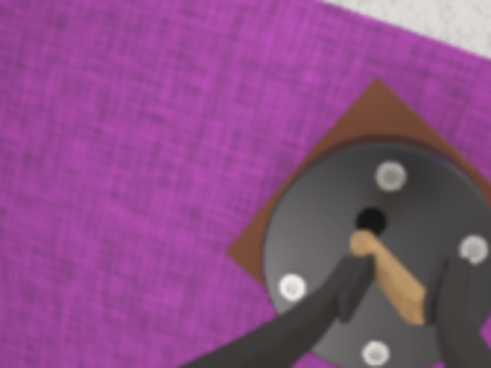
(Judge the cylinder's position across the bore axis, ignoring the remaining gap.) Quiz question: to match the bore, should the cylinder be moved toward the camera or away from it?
Toward it

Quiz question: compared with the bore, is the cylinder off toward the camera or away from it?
Away from it

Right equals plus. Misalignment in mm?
-1.2 mm

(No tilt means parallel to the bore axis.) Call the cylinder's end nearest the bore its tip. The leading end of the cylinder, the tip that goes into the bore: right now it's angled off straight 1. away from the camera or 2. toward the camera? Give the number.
1

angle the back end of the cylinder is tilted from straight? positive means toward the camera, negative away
+5°

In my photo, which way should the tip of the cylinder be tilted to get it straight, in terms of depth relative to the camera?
Toward the camera

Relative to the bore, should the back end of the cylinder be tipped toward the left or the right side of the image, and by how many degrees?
Toward the left side, 13 degrees

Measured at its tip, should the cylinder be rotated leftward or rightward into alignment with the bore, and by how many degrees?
Rightward, 13°
